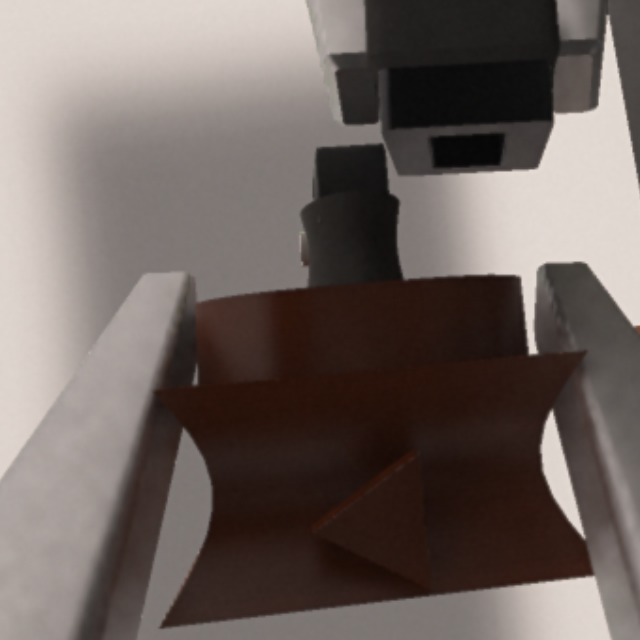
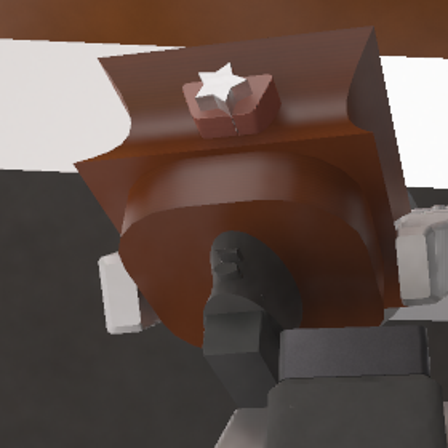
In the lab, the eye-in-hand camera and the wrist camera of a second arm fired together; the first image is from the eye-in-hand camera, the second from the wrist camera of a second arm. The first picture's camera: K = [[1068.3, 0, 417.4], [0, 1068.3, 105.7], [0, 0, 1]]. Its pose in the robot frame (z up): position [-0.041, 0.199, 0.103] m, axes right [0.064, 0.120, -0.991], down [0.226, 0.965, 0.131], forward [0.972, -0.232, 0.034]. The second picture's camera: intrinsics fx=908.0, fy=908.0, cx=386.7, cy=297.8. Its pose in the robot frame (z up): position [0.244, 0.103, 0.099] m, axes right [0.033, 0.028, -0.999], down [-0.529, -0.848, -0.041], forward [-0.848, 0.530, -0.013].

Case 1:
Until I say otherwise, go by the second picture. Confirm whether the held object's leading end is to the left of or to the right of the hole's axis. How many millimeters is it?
left, 17 mm
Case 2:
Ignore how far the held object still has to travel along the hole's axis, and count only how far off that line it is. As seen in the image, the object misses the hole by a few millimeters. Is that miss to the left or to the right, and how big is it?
To the left, 17 mm
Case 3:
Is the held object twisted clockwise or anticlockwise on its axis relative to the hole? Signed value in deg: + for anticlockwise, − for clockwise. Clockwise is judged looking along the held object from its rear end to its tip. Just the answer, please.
-9
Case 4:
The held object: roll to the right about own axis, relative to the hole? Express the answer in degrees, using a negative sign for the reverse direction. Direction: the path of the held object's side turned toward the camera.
-9
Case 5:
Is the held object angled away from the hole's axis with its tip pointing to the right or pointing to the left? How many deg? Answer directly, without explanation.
left, 2°
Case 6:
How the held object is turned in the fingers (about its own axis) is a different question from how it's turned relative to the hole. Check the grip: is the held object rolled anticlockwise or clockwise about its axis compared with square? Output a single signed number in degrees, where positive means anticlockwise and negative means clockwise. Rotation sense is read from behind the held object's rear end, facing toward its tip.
-4
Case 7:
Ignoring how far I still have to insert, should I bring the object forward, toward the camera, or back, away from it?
I should bring it forward.
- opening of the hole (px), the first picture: (467, 152)
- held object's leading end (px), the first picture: (345, 161)
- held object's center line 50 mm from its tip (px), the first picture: (373, 533)
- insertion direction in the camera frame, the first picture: [-0.05, -0.97, 0.23]
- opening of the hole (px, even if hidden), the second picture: (355, 382)
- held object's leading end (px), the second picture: (250, 385)
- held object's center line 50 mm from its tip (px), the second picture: (270, 155)
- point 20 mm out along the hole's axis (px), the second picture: (352, 281)
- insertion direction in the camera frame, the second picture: [0.05, 0.85, -0.53]
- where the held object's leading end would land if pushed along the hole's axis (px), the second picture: (250, 388)
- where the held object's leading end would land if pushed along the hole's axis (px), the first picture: (345, 157)
